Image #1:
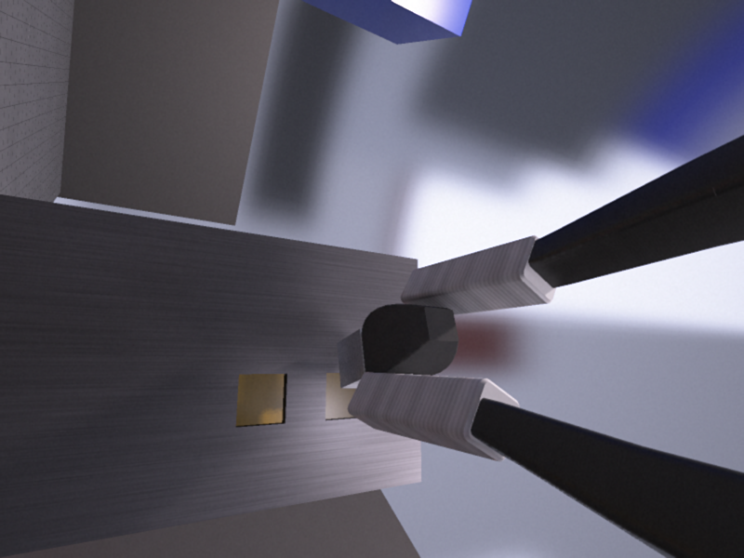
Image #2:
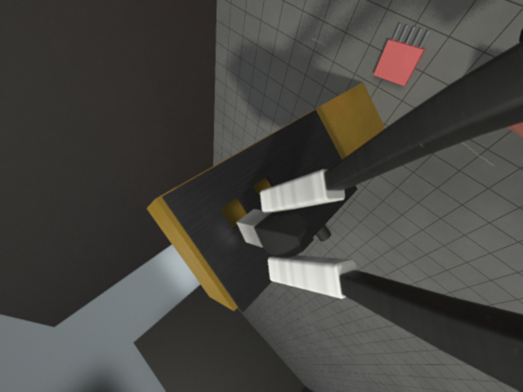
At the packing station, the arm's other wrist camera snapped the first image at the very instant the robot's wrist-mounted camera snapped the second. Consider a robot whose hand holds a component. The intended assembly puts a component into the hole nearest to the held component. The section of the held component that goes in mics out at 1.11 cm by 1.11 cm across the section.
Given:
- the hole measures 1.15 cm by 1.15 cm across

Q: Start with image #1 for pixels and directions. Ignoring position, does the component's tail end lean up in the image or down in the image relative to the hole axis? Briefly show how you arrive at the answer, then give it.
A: Leading end at [357, 366]
30 mm back along its center line: [430, 329]
If it were straight, that would be at [435, 368]
The difference has a component of 38.1 px up in the image
At about 5.2 px/mm, that's 38.1 / 5.2 = 7.3 mm
Its tail end leans asin(7.3 / 30) = 14° that way, so its leading end points down in the image
Final answer: up

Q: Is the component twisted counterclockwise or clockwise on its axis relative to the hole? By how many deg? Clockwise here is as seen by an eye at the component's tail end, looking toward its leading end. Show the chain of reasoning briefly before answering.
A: Across its leading end, its midline runs from [355, 345] to [359, 387]
Matched to the hole, that would run from [355, 345] to [360, 387]
So it's rolled about 1° clockwise
Final answer: clockwise, 1 degree

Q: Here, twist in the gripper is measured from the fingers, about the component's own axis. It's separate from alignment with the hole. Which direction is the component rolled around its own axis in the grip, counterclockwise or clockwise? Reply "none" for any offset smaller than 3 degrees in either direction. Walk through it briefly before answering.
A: Across its leading end, its midline runs from [355, 345] to [359, 387]
Square in the fingers, that would run from [364, 348] to [350, 384]
So it's rolled about 29° counterclockwise
Final answer: counterclockwise
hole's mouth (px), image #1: [346, 395]
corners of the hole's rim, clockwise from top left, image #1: [326, 373], [365, 372], [365, 417], [325, 420]
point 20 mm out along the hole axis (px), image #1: [389, 402]
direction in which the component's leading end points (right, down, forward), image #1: [-0.50, 0.39, 0.77]
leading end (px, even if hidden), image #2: [249, 225]
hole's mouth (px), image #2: [236, 212]
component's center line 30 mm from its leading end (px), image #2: [298, 236]
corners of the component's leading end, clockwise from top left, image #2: [236, 222], [252, 209], [260, 228], [245, 241]
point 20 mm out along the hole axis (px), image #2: [257, 207]
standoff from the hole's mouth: 5.4 mm
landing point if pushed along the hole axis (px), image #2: [243, 225]
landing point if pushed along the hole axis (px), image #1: [347, 365]
